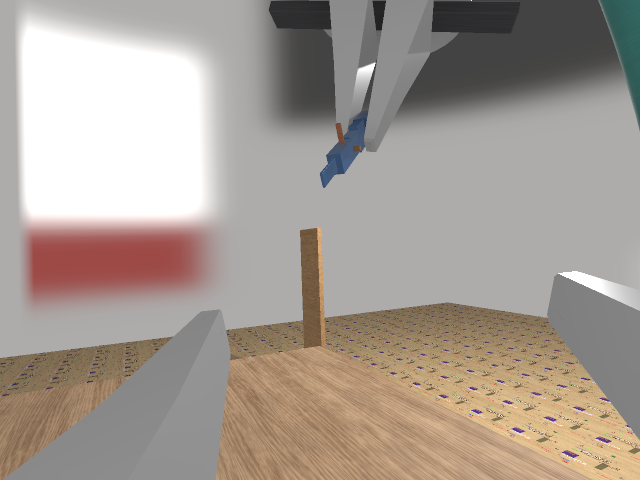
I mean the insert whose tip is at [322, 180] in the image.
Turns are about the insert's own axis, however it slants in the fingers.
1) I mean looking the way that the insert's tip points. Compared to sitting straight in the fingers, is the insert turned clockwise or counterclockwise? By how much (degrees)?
clockwise, 14 degrees
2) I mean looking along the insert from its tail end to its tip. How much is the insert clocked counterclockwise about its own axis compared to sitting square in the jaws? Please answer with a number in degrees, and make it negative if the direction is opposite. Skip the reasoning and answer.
-14
